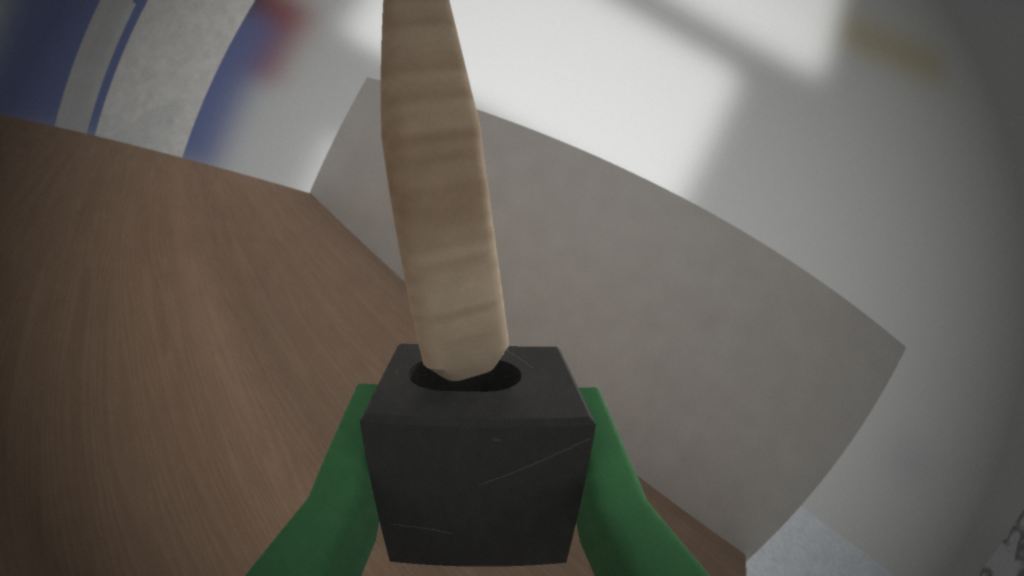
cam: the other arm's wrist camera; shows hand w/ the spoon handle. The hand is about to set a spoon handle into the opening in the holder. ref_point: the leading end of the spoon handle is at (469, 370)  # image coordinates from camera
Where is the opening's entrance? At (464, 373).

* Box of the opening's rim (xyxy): [408, 357, 521, 391]
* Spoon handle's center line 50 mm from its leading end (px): (427, 100)
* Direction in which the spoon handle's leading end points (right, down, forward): [0.12, 0.95, 0.30]
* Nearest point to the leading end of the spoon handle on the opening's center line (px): (464, 368)
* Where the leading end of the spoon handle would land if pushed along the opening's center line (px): (469, 374)
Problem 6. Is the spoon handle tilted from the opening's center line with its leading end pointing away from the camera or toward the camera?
Away
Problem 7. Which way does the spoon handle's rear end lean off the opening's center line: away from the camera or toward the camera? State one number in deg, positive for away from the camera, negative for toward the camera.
-2
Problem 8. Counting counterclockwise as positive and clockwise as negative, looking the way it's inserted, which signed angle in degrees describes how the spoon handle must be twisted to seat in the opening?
-19°
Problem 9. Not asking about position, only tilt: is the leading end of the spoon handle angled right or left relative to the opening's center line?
Right
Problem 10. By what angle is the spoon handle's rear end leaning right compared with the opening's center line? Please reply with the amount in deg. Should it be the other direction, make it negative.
-9
